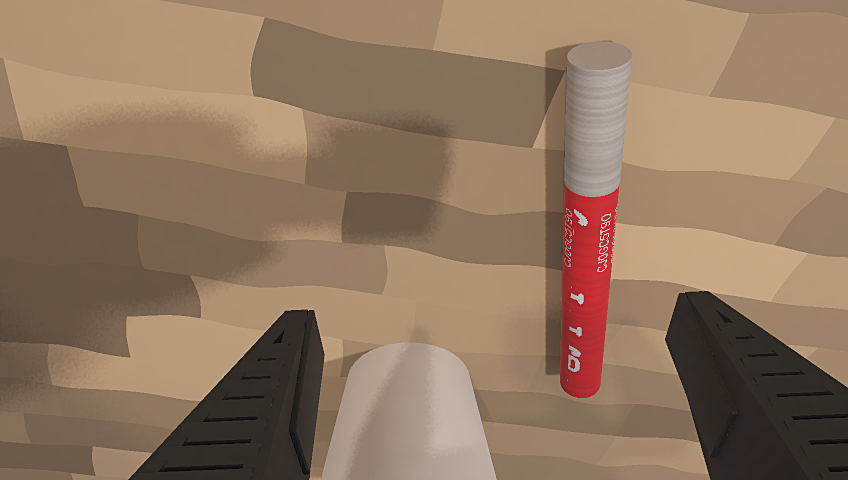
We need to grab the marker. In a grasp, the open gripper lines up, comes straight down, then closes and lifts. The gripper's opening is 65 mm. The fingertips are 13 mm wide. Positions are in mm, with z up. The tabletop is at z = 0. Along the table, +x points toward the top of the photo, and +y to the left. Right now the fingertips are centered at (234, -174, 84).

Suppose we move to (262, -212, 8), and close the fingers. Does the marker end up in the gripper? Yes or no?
No

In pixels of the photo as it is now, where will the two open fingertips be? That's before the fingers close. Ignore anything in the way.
(492, 18) and (756, 4)

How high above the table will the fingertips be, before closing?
8 mm

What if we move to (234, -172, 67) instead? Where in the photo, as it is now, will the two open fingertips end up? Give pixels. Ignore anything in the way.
(318, 266) and (634, 251)
